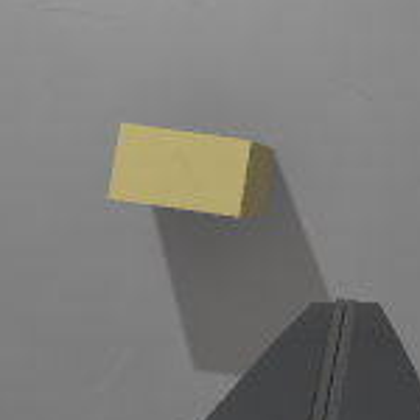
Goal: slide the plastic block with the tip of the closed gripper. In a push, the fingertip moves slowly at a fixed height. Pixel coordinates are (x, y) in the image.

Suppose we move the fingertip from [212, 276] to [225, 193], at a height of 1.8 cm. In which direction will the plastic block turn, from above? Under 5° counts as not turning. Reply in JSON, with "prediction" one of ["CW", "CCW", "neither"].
{"prediction": "CCW"}

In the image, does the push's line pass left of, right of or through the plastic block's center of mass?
Right of it

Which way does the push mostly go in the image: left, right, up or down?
up
